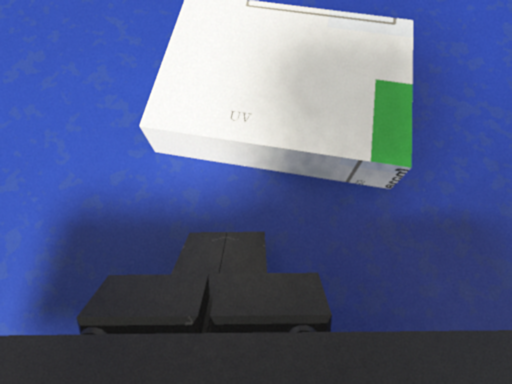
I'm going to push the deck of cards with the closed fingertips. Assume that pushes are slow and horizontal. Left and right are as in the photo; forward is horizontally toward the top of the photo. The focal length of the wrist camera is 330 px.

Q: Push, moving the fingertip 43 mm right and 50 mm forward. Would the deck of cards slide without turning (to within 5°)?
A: No.
